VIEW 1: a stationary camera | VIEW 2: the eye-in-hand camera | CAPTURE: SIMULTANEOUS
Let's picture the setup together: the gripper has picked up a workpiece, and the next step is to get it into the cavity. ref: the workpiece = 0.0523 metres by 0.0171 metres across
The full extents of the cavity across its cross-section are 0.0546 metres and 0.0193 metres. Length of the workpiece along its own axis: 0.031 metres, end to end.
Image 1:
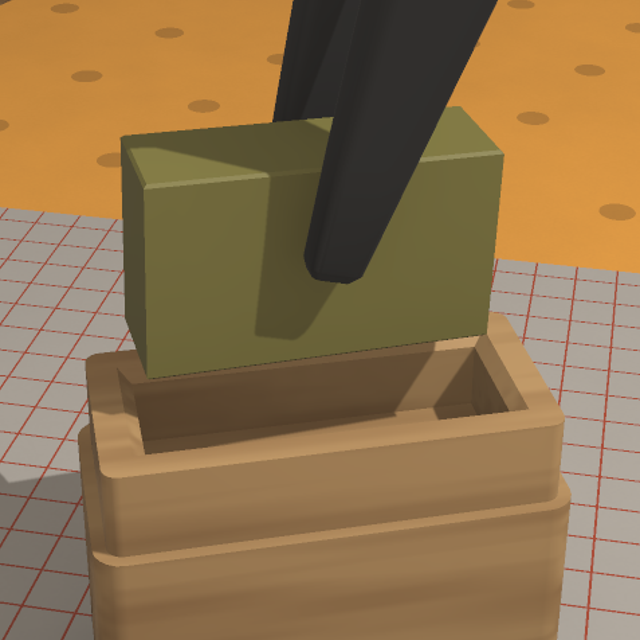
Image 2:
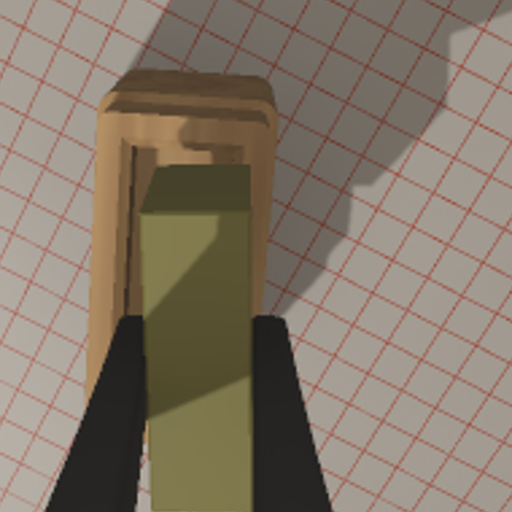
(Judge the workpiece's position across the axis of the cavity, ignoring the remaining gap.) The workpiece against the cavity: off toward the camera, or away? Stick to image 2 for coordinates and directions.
toward the camera
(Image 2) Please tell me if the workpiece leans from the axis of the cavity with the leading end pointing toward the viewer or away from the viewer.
toward
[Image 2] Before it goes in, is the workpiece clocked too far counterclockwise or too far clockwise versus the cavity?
counterclockwise
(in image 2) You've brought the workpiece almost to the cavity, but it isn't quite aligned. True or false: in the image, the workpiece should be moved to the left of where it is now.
True
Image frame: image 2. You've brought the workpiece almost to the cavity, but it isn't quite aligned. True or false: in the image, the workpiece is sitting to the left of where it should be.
False
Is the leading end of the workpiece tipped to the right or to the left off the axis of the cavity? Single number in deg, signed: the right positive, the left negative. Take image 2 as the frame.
0
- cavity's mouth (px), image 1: (319, 388)
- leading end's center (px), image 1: (306, 329)
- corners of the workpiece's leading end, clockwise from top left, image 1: (128, 322), (445, 284), (482, 335), (149, 379)
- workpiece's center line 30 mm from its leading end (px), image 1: (312, 149)
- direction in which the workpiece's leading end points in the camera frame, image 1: [-0.04, 0.88, 0.47]
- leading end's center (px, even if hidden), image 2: (206, 298)
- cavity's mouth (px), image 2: (172, 287)
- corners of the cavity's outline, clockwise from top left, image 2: (130, 147), (232, 155), (212, 419), (117, 410)
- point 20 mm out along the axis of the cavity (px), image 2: (165, 325)
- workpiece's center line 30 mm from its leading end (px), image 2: (198, 367)
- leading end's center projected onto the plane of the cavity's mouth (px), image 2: (207, 287)
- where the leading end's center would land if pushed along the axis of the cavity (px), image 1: (306, 364)
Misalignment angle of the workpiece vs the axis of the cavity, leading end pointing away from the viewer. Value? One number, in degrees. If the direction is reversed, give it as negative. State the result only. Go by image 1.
0
